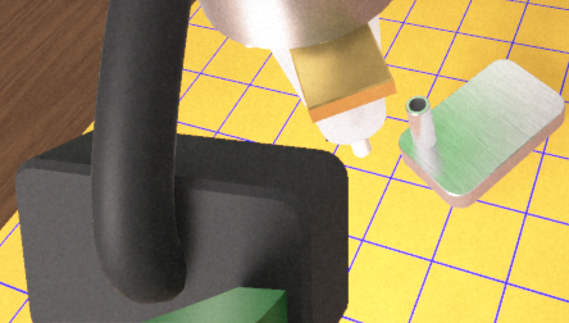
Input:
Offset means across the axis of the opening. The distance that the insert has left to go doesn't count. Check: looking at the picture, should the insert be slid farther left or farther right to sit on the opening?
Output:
Farther right

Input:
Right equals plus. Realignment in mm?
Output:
26.0 mm

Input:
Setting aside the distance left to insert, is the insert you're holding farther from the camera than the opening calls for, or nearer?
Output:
Nearer

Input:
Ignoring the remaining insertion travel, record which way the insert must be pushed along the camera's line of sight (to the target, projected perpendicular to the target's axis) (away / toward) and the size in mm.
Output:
Away, 23.4 mm
